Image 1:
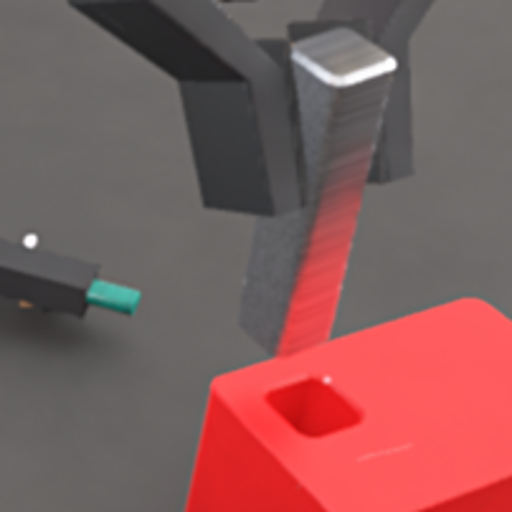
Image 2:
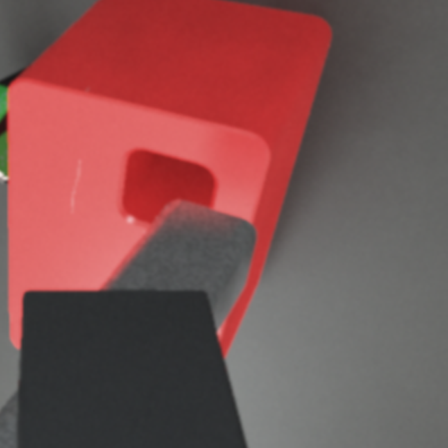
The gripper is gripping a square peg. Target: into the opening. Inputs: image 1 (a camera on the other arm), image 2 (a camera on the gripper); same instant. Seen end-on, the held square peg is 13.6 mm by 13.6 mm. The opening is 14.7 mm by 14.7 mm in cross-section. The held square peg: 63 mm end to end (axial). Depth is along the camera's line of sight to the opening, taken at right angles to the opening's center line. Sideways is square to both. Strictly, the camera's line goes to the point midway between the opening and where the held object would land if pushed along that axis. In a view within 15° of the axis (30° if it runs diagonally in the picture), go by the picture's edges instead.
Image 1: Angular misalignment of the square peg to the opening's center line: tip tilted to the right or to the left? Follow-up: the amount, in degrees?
Right, 1.2 degrees
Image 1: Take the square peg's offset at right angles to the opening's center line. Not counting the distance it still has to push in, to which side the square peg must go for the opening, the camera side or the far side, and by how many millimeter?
To the camera side, 5.3 mm.
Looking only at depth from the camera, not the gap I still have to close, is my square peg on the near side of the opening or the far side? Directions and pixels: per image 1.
It's on the far side.
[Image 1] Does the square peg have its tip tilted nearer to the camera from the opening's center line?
No
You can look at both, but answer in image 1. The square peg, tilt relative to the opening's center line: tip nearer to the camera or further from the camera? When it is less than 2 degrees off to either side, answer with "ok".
Further
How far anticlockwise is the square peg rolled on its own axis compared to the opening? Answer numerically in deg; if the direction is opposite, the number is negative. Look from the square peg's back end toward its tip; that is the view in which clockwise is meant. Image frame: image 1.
2.1
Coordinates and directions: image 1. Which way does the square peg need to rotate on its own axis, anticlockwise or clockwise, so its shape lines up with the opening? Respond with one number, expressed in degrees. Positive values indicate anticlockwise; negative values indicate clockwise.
-2.1
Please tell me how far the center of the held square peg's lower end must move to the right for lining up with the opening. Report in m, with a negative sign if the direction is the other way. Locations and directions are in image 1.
0.0089
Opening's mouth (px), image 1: (313, 404)
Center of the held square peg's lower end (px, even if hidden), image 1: (282, 331)
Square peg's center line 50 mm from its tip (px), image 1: (327, 116)
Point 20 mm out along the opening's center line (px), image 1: (335, 323)
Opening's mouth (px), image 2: (164, 195)
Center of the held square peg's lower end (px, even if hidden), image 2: (206, 244)
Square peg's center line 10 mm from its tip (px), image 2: (181, 280)
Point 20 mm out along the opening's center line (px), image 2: (117, 268)
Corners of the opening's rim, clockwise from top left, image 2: (126, 146), (217, 170), (201, 242), (118, 216)
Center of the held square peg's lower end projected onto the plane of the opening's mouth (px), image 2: (229, 202)
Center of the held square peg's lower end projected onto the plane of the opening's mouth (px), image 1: (271, 376)
